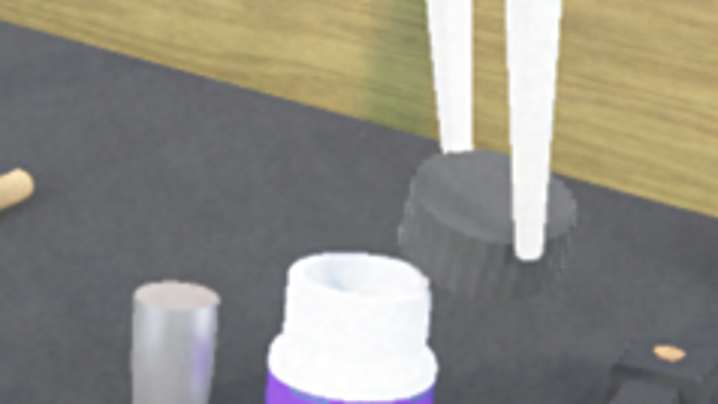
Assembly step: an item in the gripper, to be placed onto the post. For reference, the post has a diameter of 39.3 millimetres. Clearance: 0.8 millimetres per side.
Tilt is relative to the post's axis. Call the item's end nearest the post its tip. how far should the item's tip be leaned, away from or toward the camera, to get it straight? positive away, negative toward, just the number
-17°

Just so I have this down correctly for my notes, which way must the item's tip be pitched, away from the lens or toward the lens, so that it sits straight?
Toward

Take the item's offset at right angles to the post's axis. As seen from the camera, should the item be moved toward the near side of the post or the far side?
near

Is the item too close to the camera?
No.

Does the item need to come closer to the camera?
Yes.

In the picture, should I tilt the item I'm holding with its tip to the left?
No

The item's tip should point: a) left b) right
b

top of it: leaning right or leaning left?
right

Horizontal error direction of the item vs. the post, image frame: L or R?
R
